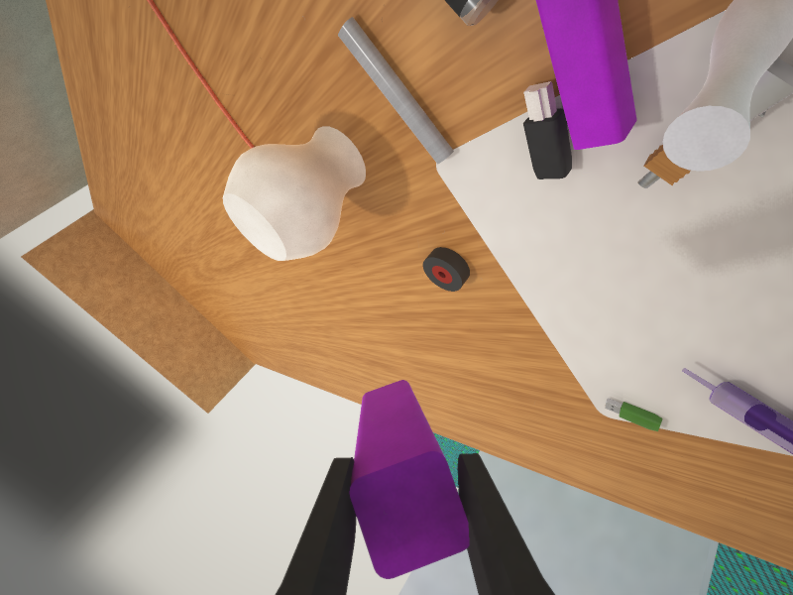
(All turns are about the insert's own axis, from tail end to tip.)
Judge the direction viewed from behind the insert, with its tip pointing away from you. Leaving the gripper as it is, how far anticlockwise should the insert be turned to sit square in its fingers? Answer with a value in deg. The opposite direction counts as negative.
-17
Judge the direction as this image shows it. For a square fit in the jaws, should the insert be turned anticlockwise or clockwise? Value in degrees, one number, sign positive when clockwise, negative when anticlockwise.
+17
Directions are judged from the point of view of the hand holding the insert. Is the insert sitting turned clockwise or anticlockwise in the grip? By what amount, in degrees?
anticlockwise, 17 degrees
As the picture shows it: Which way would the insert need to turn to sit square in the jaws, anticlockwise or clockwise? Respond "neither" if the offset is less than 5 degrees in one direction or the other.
clockwise
